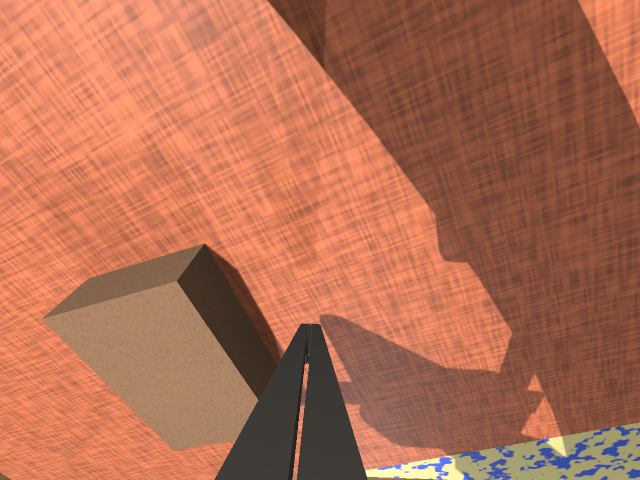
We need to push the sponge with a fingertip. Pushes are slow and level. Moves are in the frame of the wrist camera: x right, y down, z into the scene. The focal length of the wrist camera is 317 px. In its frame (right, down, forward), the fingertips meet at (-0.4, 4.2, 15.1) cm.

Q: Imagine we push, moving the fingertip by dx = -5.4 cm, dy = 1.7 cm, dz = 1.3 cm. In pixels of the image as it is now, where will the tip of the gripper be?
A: (206, 354)

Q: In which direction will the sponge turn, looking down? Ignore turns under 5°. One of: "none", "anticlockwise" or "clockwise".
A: none

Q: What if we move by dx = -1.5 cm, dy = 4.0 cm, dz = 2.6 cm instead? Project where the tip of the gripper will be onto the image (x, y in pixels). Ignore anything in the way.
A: (284, 387)

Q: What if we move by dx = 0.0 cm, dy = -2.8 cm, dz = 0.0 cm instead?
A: (310, 268)

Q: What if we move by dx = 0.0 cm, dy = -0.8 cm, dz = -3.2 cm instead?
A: (308, 329)
